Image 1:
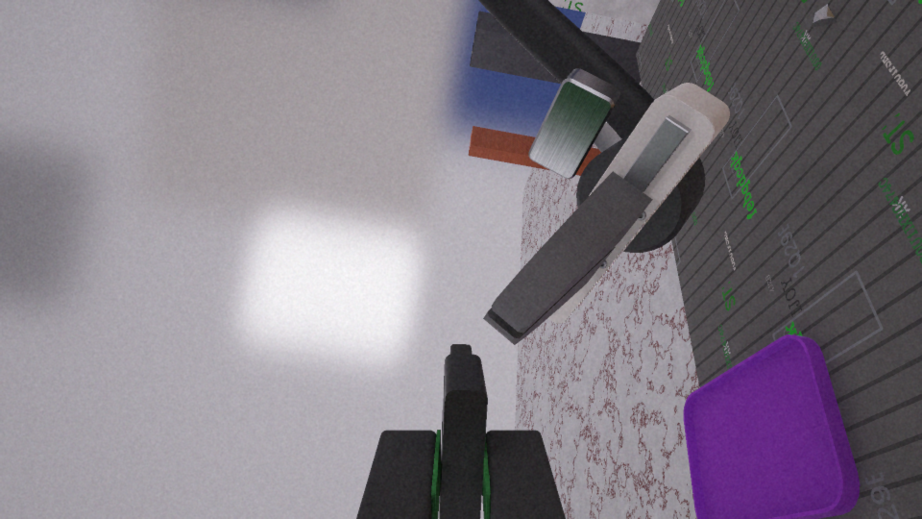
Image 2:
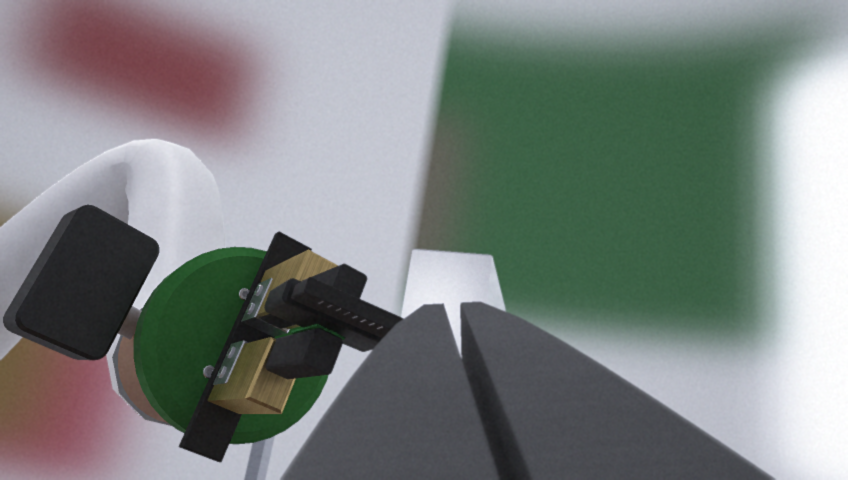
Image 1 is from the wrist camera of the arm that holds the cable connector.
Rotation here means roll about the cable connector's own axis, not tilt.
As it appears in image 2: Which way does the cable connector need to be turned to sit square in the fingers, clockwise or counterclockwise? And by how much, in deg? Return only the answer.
Clockwise, 3°
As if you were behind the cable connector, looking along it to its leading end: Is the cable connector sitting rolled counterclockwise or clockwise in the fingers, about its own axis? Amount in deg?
Clockwise, 3°
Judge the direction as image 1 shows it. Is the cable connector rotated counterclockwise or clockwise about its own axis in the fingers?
Clockwise
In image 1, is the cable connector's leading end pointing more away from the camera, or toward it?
Away
